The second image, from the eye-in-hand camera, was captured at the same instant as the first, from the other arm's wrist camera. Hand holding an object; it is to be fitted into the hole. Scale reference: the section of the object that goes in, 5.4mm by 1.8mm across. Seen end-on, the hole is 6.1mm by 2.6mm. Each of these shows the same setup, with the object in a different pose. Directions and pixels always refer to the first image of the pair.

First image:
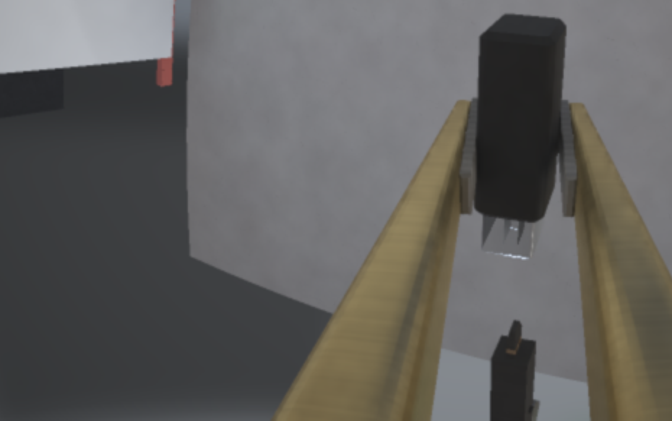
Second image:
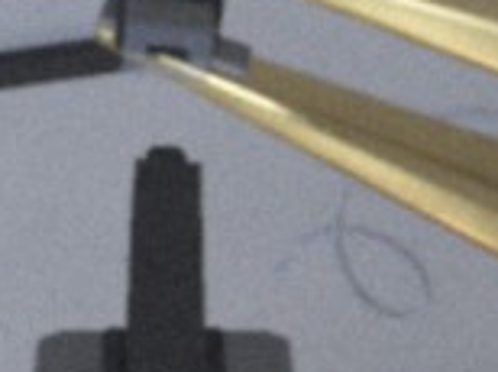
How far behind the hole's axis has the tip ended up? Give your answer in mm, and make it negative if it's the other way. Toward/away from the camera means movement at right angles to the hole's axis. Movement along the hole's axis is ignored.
-0.2
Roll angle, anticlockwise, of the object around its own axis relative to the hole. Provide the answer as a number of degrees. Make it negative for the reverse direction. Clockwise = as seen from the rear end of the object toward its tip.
2
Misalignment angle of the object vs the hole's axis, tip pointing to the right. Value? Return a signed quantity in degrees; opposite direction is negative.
-2
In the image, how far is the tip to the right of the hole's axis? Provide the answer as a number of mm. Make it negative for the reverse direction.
1.3
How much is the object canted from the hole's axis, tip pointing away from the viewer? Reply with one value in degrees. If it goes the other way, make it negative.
0
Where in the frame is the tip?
(514, 325)
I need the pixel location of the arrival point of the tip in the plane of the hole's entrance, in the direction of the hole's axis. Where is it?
(520, 239)
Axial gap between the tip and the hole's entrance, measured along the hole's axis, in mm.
21.0 mm

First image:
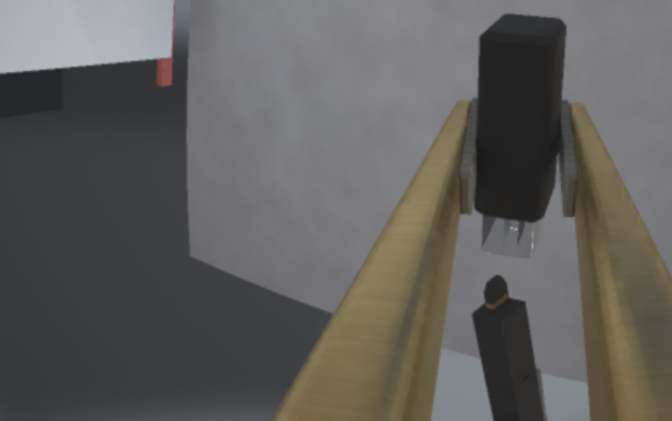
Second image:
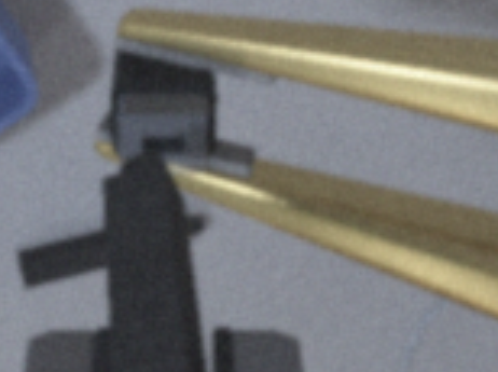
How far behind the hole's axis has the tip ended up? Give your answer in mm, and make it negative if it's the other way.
3.7
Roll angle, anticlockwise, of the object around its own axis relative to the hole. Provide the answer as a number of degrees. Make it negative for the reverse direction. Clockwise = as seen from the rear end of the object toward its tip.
22
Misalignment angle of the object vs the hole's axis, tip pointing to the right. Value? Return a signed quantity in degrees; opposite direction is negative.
-11
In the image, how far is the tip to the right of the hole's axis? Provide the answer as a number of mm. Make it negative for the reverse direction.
-3.3
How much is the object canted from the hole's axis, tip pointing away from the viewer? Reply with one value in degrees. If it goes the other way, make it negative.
6
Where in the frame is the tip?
(493, 278)
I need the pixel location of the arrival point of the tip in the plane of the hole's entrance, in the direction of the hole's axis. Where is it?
(496, 226)
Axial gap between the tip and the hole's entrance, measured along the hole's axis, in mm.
12.3 mm

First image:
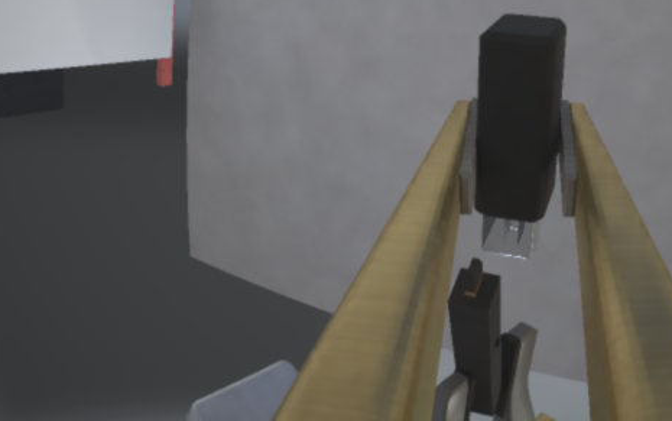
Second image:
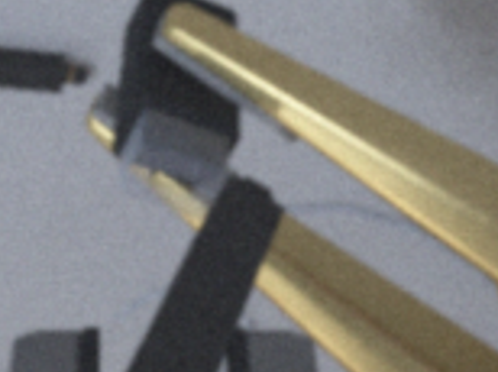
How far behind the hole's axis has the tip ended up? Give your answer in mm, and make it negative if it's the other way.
-8.4
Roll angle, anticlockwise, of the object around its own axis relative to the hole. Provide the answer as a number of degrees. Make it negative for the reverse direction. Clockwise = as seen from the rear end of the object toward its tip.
1
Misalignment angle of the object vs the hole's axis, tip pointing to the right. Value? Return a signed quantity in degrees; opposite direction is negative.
-2
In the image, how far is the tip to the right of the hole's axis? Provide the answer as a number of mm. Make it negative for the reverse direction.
-6.9
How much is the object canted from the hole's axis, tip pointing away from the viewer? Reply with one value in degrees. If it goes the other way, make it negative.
-17
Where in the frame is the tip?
(473, 265)
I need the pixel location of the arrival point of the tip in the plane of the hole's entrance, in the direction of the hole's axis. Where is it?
(473, 262)
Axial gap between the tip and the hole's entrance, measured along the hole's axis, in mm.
0.7 mm

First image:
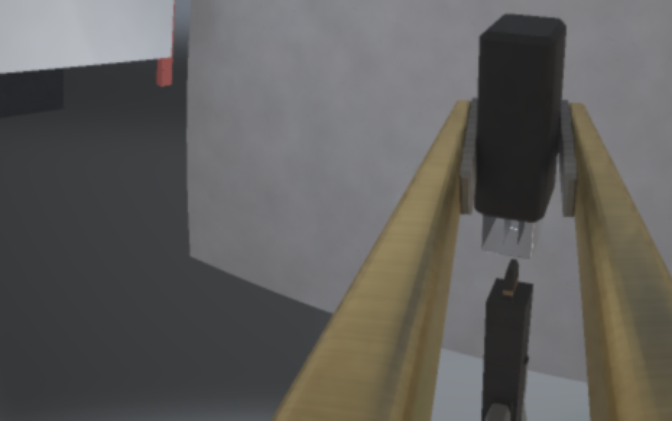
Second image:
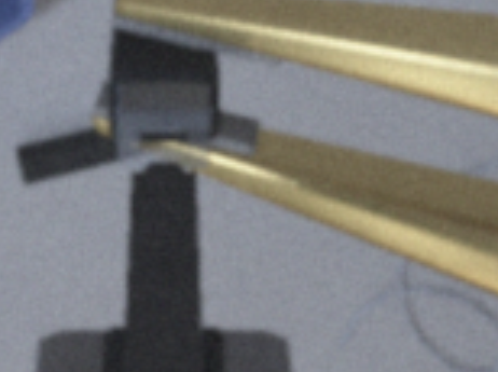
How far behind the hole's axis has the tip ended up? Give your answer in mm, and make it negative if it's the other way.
0.0
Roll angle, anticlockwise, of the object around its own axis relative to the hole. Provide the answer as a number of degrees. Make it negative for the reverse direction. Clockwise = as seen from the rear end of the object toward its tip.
0
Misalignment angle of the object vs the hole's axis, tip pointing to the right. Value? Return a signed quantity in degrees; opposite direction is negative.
0
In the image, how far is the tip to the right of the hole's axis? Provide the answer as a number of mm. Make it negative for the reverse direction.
0.0
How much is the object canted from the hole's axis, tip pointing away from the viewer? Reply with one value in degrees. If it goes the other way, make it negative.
0
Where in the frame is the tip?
(512, 263)
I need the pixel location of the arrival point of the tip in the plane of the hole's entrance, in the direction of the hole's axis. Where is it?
(513, 238)
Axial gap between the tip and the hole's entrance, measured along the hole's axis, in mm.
5.8 mm

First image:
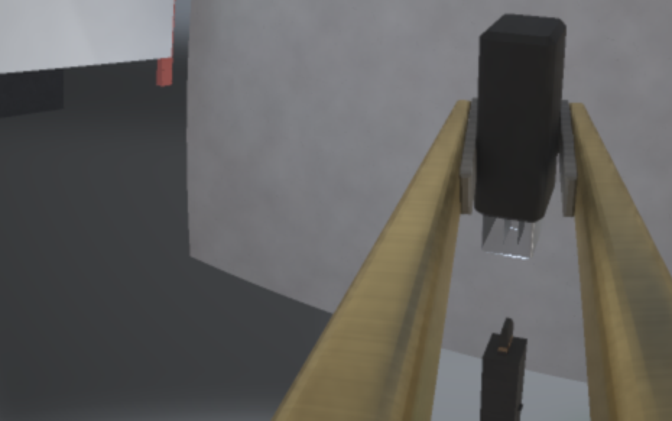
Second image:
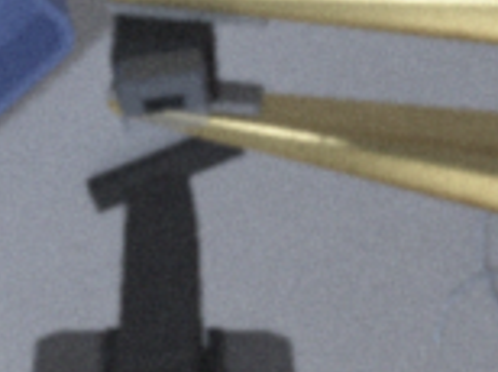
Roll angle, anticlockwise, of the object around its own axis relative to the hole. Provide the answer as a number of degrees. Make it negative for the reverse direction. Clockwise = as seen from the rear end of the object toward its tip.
0
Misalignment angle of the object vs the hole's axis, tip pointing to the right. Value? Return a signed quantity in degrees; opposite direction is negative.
0
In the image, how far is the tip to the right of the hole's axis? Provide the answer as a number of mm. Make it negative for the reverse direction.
-0.3
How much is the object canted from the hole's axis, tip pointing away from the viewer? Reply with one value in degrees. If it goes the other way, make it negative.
1
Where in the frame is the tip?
(507, 322)
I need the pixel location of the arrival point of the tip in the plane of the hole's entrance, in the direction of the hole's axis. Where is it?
(512, 238)
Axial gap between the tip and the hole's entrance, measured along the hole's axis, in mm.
20.6 mm

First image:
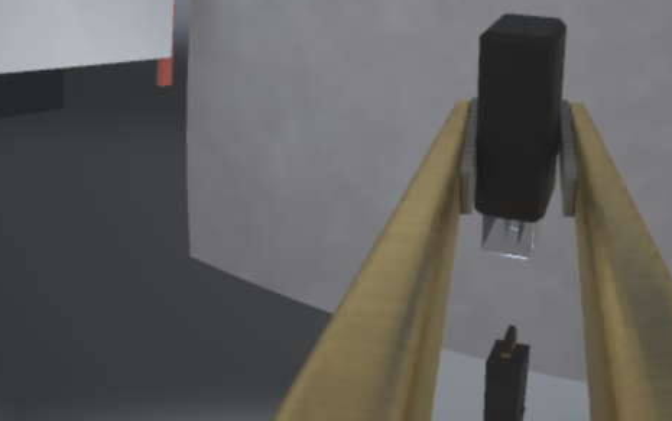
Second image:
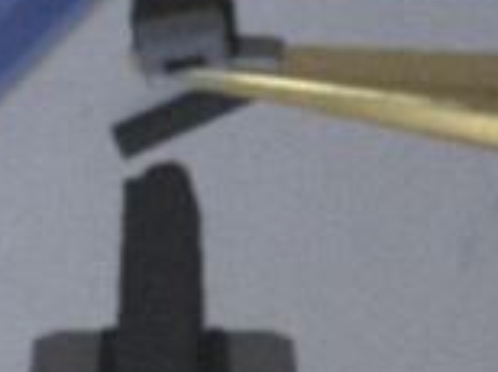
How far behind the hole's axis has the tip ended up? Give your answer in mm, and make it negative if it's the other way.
3.4
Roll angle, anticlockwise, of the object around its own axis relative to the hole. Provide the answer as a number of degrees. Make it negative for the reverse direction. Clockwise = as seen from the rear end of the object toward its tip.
2
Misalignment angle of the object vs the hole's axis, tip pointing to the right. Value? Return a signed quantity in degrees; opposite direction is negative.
0
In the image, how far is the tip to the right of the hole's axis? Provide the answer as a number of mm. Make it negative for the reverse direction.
0.4
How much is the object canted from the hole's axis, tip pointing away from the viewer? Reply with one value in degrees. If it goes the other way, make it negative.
0
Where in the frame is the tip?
(510, 330)
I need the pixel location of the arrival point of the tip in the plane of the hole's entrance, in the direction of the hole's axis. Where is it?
(516, 228)
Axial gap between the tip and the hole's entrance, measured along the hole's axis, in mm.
25.5 mm
